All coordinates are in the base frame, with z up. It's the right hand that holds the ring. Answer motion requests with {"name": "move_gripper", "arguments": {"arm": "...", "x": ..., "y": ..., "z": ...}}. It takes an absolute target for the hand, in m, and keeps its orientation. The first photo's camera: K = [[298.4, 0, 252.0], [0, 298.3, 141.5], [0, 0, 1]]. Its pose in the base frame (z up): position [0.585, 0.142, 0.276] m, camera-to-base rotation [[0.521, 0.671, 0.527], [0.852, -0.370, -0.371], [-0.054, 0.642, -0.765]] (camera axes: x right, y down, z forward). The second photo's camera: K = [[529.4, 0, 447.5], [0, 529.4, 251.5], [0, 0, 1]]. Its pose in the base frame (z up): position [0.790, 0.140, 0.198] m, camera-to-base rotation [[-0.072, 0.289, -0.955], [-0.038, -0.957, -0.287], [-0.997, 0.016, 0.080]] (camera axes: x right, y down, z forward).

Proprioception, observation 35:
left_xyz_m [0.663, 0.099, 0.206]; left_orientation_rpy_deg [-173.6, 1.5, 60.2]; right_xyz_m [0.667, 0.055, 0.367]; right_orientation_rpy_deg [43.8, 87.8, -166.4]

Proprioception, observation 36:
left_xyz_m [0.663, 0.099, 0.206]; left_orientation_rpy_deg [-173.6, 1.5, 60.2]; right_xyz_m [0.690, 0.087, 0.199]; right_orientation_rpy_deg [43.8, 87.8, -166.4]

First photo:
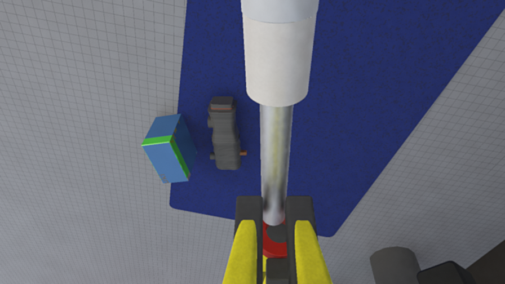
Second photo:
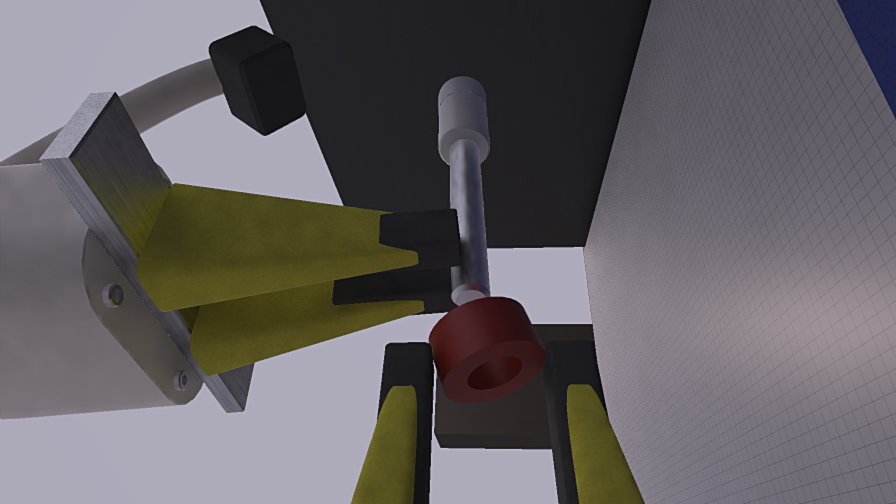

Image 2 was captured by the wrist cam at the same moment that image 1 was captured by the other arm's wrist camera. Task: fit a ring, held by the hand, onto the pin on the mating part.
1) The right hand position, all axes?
[0.690, 0.087, 0.199]
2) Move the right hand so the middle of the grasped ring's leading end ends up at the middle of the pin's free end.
{"name": "move_gripper", "arguments": {"arm": "right", "x": 0.679, "y": 0.090, "z": 0.201}}
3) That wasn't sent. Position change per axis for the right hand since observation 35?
[0.023, 0.032, -0.168]
